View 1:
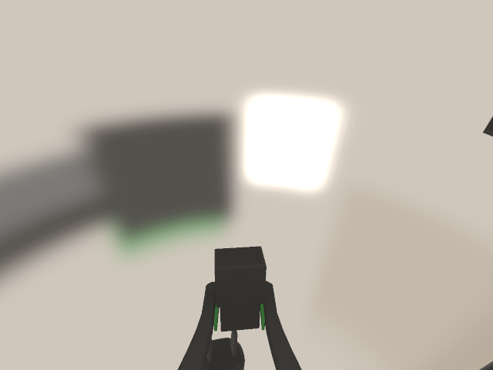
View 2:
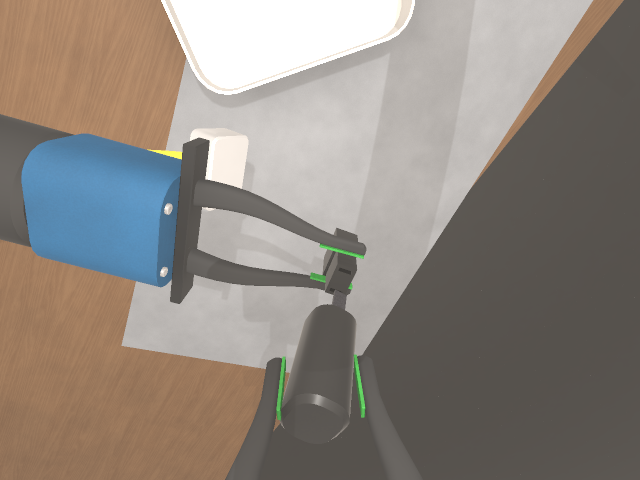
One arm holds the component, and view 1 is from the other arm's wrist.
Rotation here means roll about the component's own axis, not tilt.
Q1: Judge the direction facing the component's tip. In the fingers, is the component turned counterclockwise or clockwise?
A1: Counterclockwise
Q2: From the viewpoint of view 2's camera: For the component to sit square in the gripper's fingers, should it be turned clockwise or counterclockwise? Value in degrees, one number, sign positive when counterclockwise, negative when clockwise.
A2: 30
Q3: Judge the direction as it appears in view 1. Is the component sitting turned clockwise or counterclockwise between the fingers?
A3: Counterclockwise
